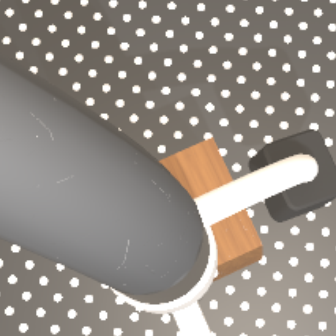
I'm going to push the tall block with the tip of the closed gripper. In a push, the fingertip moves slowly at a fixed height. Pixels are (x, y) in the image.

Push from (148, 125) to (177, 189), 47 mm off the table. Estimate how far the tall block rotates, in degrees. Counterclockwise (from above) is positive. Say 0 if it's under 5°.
9
